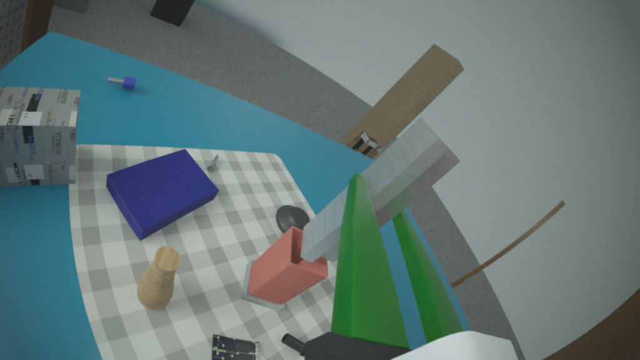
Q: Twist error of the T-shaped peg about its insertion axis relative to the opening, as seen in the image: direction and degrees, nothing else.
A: clockwise 4.9°

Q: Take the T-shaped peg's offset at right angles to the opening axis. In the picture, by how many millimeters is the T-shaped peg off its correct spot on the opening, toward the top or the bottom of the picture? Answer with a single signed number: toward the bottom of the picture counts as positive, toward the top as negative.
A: +2.9 mm
